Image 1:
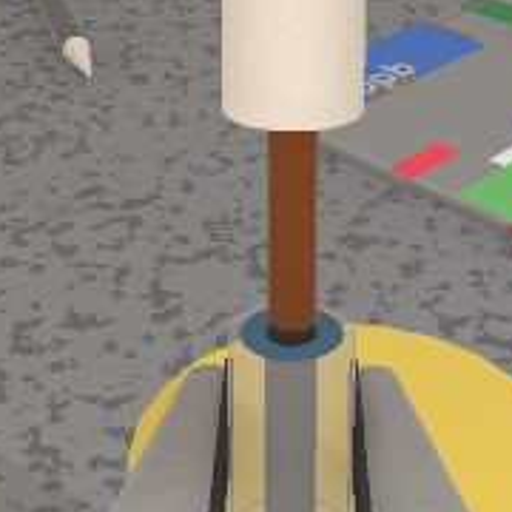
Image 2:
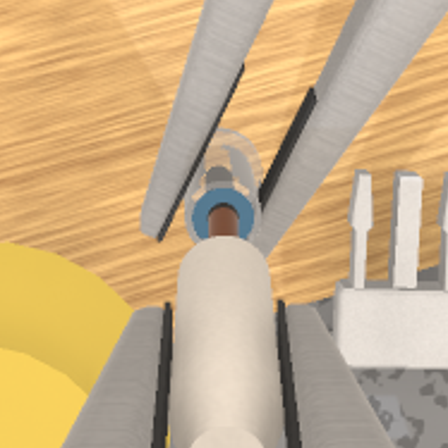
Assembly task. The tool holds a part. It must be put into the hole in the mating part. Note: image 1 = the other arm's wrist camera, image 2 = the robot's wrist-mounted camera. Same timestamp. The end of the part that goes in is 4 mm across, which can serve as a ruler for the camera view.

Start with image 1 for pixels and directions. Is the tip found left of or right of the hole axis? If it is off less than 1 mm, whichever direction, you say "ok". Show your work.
Tip at [292, 323], hole at [291, 333]
Gap along the axis ≈ 0.9 mm
Pushed straight in, it lands at [291, 332]
Its miss has a component of 0.3 px right
Scale that way ≈ 12.49 px/mm
Offset = 0.3 / 12.49 = 0.0 mm
Final answer: ok
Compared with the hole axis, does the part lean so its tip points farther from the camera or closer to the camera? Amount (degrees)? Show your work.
If it were straight, the part would be seen about 59° from end-on
It's seen about 64° from end-on
Its tail end leans 64 - 59 = 5° farther from the camera, so its tip points closer to the camera
Final answer: closer, 5°
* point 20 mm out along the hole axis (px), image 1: [293, 100]
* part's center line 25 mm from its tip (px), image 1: [293, 20]
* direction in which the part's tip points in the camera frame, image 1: [-0.01, 0.97, 0.23]
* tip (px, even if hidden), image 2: [223, 219]
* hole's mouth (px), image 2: [223, 217]
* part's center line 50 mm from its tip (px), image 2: [226, 429]
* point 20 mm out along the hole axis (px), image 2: [229, 271]
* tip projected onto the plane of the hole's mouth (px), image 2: [223, 217]
